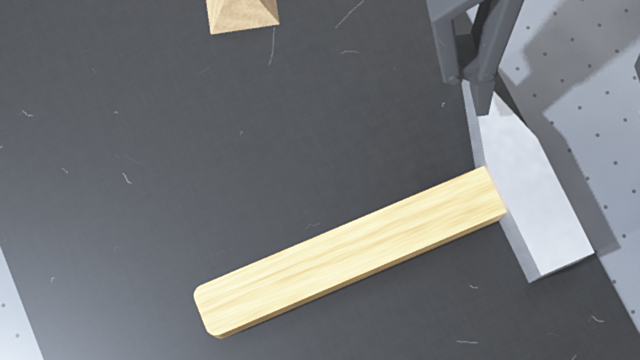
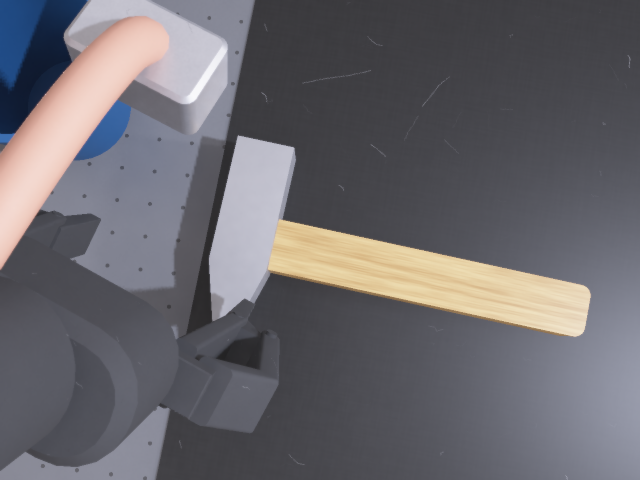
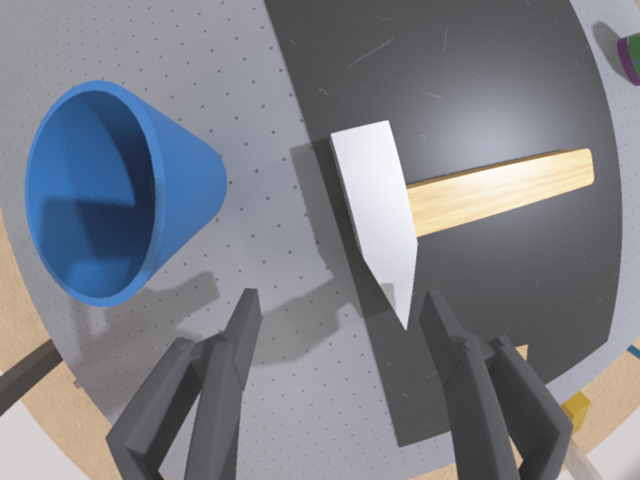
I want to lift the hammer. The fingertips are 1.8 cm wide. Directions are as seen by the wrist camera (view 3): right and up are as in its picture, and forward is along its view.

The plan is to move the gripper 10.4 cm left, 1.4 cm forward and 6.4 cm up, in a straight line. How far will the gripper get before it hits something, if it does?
About 2.7 cm

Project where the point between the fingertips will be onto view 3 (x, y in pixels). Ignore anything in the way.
(150, 177)

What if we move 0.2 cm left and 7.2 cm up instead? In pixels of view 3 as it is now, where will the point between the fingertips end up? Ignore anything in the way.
(338, 142)

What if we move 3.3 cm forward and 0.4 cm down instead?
(338, 299)

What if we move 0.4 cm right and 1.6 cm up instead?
(353, 271)

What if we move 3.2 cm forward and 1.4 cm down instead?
(338, 317)

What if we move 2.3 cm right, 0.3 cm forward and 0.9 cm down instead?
(391, 322)

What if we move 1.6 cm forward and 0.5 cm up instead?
(340, 288)
